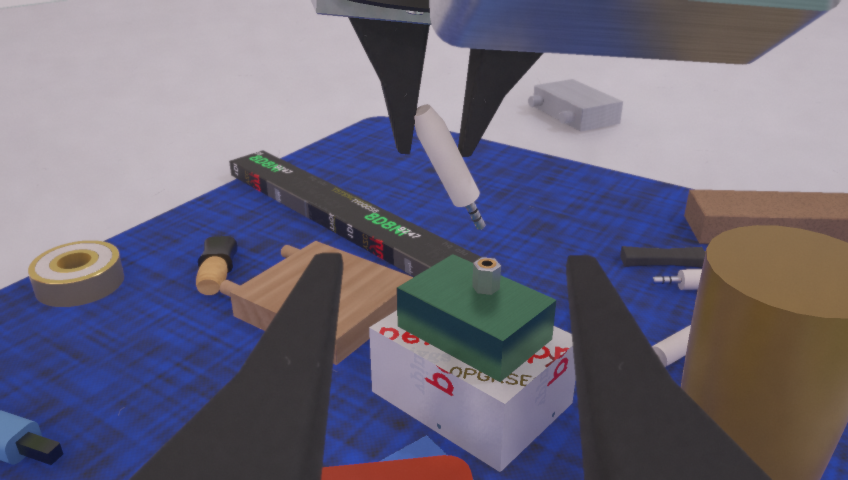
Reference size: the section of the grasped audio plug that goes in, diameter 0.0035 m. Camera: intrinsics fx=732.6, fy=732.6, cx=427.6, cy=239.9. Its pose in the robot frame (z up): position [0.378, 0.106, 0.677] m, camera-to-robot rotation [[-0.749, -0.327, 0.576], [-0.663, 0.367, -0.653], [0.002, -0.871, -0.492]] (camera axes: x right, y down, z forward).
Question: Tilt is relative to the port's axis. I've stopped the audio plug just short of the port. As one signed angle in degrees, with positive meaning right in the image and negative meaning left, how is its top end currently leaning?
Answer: -24°
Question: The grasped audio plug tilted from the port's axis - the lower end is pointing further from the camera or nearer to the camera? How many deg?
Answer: 9 deg further
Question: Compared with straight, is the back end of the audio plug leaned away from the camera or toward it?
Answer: Toward the camera
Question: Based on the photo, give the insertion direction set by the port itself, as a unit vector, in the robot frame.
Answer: [0.00, 0.00, -1.00]
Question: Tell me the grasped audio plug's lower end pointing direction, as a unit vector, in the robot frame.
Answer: [-0.24, -0.36, -0.90]
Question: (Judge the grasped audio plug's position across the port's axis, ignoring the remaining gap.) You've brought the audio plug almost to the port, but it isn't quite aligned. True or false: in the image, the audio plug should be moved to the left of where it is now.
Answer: False
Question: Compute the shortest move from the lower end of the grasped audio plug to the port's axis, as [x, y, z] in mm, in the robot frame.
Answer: [-2.6, -0.9, 0.0]
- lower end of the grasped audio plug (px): (481, 227)
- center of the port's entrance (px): (487, 263)
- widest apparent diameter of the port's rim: 11 px
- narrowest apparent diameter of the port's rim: 6 px
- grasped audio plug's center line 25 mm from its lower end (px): (453, 172)
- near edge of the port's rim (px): (487, 266)
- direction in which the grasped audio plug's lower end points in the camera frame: [0.42, 0.73, 0.54]
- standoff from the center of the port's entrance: 14.5 mm
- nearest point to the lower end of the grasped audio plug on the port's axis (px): (488, 228)
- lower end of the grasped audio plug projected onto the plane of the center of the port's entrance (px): (480, 261)
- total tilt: 26 deg
